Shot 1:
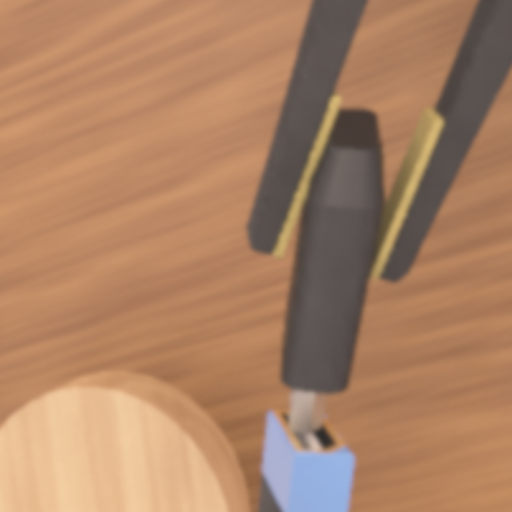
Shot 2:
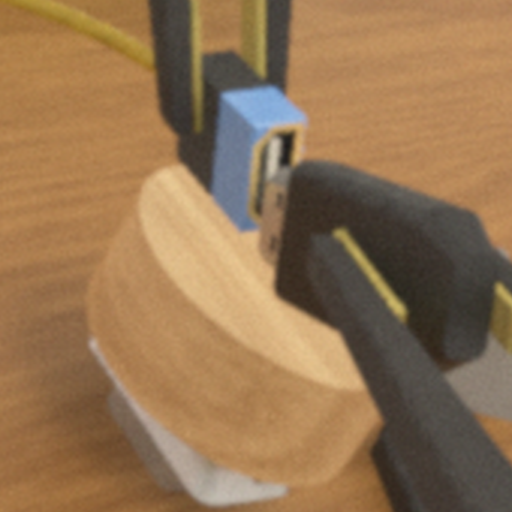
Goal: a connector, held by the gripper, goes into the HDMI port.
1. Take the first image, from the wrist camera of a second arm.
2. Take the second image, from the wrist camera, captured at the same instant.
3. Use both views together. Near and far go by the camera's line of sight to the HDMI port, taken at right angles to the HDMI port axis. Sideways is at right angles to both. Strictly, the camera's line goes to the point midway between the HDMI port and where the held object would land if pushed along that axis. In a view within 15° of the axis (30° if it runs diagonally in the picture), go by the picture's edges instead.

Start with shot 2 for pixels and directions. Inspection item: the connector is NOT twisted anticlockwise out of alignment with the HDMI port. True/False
True
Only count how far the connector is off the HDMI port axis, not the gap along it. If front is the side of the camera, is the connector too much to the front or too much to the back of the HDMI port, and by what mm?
Too much to the back, 3.5 mm.
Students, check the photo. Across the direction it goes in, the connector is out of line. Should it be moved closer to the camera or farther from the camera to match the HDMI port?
Closer
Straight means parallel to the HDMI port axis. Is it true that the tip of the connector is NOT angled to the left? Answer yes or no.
no
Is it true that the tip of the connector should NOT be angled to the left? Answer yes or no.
yes
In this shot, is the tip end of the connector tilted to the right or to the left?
It's tilted to the left.
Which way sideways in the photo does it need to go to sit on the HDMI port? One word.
right
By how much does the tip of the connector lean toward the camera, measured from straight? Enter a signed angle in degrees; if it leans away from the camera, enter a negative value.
-12°
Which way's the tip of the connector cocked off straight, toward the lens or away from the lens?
Away
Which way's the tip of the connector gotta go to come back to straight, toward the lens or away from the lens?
Toward
